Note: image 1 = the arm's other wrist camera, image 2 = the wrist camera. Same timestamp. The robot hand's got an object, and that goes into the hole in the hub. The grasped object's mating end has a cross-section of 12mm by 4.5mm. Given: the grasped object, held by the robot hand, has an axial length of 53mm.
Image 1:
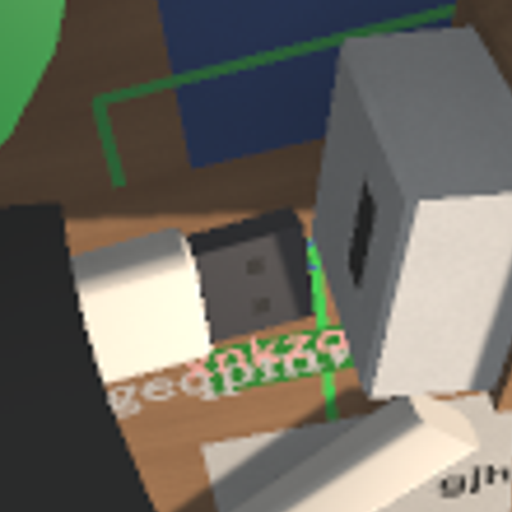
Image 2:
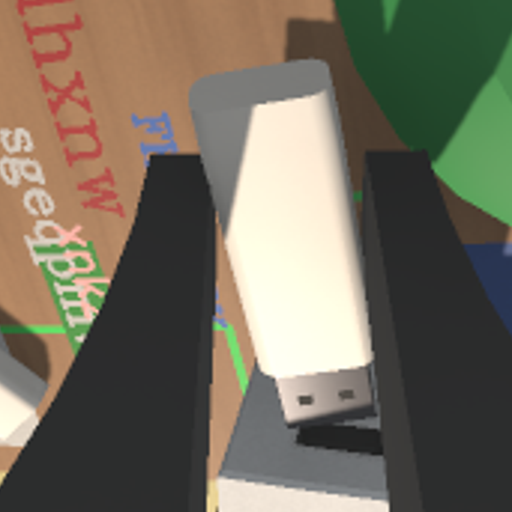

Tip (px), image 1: (304, 261)
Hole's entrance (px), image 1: (361, 237)
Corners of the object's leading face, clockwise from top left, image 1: (291, 204), (305, 224), (316, 316), (303, 294)
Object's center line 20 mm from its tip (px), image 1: (124, 311)
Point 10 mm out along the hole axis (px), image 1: (267, 244)
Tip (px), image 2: (331, 411)
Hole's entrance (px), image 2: (342, 437)
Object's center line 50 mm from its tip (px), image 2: (263, 107)
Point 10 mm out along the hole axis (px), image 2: (345, 385)
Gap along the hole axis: 6.2 mm
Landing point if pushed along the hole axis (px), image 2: (329, 443)
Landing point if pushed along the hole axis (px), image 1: (362, 256)

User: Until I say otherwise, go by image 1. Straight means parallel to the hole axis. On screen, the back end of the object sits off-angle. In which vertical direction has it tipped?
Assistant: Down

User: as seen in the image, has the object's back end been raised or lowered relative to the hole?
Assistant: it's been lowered.

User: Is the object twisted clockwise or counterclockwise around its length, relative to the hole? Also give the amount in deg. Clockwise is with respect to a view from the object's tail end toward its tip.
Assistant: Counterclockwise, 12.2°

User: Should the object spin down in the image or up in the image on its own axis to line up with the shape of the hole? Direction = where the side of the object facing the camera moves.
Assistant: Down

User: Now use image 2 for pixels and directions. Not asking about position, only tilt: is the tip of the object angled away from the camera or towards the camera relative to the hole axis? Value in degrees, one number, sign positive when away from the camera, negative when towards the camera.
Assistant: 6.2

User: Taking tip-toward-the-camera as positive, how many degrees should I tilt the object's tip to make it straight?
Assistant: 6.2 degrees
